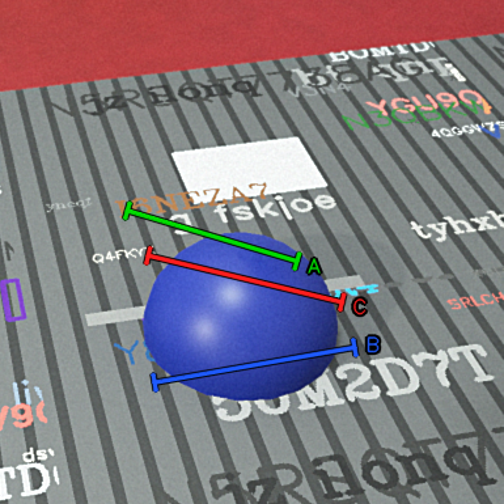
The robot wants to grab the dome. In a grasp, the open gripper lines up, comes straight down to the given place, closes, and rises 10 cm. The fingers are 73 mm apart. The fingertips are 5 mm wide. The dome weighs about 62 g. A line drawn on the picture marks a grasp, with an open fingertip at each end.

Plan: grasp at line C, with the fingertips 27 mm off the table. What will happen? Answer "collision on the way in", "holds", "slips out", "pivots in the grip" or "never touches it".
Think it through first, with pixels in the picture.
Open fingertips: (148, 255) and (342, 302)
Way in: clear.
The fingers overlap it by 10 mm from their tips.
They meet a corner or a slope.
That's too steep for friction to hold.
Answer: slips out
